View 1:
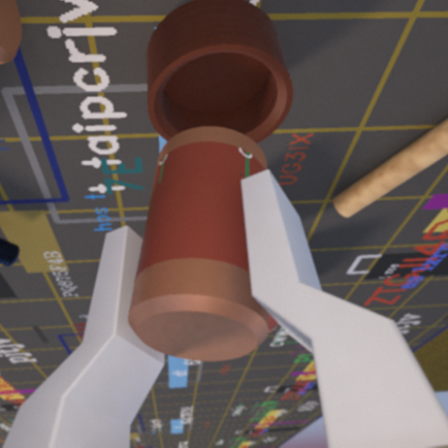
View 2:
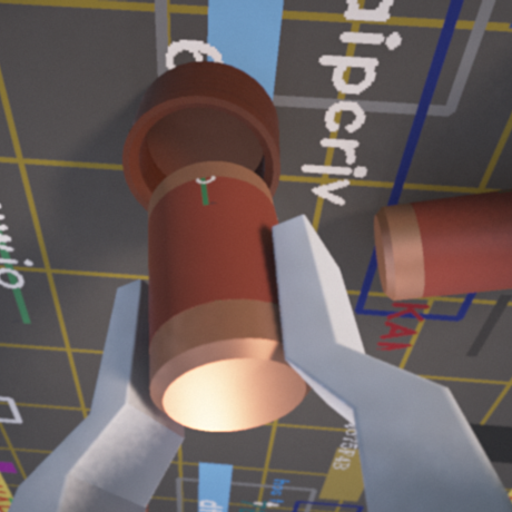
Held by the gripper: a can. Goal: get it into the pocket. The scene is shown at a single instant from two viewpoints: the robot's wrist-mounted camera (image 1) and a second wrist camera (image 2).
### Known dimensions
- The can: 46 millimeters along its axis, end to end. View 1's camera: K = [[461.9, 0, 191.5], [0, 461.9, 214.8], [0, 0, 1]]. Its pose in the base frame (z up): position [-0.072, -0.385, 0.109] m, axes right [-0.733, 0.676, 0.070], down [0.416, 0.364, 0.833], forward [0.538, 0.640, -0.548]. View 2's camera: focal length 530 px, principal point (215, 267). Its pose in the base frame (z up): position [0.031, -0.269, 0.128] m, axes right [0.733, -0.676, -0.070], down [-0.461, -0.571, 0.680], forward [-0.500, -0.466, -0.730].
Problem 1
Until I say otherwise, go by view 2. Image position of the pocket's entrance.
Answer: (200, 171)
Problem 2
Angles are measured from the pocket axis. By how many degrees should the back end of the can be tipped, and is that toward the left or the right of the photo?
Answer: 10°, toward the left.
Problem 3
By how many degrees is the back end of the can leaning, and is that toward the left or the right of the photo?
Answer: 10°, toward the right.
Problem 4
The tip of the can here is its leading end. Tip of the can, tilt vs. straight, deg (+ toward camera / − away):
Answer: 3°
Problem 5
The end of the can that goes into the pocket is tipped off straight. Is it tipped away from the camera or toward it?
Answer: toward
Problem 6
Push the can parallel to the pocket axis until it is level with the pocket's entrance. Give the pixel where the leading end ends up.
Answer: (215, 164)
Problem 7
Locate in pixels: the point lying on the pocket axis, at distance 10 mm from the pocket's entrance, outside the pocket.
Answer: (196, 195)
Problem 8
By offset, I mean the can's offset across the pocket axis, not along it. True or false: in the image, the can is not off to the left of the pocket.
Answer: True
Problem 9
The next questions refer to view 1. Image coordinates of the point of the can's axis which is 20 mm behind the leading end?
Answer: (206, 227)
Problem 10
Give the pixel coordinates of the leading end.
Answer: (212, 162)
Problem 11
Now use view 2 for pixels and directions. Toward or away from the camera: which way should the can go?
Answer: Away from the camera
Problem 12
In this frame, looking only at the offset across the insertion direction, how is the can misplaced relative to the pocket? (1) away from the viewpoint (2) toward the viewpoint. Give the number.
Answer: 2
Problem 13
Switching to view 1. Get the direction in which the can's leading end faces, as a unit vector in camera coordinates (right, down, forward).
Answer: [0.09, -0.79, 0.61]
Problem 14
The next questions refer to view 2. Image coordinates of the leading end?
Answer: (209, 206)
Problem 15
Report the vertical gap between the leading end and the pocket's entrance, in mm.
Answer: 16.8 mm
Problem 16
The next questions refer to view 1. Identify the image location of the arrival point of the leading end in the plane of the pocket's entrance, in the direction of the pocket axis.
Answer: (206, 113)
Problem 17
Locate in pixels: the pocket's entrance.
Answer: (220, 106)
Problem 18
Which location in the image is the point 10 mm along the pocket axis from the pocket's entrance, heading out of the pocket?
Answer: (224, 134)
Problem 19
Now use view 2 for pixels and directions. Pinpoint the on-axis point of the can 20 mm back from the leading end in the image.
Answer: (219, 276)
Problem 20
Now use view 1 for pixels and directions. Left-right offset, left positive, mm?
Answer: 3.8 mm
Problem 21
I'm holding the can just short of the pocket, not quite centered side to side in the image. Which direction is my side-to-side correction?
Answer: Rightward.
